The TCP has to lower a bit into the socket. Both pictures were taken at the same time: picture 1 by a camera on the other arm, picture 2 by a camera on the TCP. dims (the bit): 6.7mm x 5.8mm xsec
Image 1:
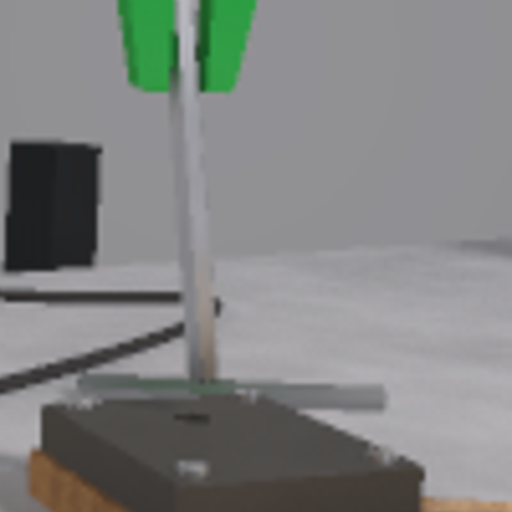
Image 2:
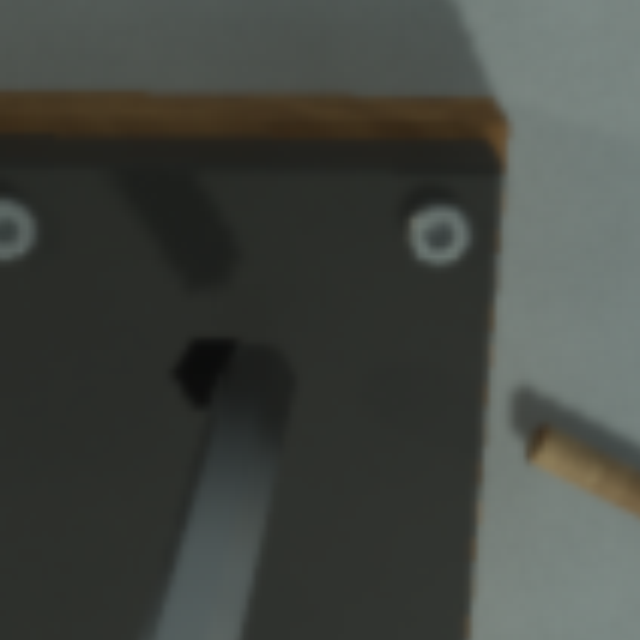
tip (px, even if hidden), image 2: (258, 374)
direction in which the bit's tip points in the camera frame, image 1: [0.07, 0.99, 0.08]
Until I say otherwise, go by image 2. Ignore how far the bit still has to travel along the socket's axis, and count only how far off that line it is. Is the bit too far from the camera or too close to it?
Too close to the camera, by 2.1 mm.
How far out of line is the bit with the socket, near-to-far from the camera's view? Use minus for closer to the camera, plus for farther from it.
-2.1 mm
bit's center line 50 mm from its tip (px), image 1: (186, 127)
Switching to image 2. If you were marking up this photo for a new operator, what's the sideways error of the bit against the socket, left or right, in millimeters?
Right, 3.8 mm
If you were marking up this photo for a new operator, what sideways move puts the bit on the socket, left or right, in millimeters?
Left, 3.8 mm
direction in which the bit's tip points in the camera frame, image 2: [0.11, -0.47, 0.87]
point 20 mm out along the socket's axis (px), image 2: (222, 462)
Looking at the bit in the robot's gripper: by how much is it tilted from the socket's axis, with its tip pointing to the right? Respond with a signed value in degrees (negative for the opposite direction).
9
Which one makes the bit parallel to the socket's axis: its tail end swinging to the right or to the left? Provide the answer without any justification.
right
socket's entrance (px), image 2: (214, 373)
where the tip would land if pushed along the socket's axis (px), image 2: (254, 346)
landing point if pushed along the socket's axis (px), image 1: (202, 413)
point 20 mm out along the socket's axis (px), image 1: (196, 314)
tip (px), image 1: (203, 378)
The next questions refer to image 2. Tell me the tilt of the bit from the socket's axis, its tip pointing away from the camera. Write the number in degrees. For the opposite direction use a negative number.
-1
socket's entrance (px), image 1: (191, 417)
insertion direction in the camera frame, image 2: [-0.04, -0.44, 0.90]
